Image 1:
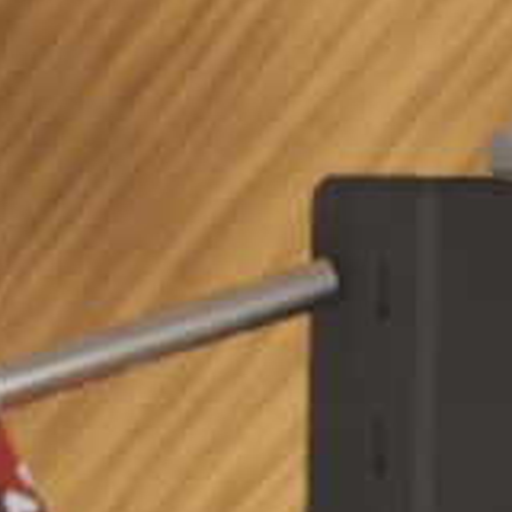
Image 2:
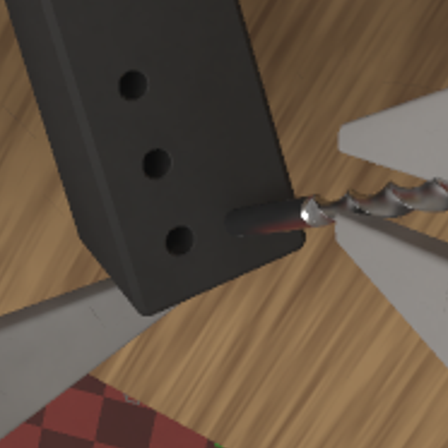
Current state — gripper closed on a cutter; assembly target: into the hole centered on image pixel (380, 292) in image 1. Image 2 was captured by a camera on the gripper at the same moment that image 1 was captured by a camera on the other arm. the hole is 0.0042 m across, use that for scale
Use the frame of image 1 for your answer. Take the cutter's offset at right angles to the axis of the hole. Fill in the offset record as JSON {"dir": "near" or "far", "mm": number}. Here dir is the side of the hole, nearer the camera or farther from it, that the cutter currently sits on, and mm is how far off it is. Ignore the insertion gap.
{"dir": "far", "mm": 8}
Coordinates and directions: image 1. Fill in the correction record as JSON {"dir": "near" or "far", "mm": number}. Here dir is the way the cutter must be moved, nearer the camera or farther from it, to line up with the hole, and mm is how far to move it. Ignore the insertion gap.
{"dir": "near", "mm": 8}
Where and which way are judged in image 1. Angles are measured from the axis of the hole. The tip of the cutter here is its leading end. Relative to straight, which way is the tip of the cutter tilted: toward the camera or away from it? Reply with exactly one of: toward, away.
toward
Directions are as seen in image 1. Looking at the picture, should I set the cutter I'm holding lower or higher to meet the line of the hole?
lower
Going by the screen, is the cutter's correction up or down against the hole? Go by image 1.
The correction is down on the screen.
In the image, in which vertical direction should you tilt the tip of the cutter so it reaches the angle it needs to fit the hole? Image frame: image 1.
Down
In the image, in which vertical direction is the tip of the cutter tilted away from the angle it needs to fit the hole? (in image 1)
Up
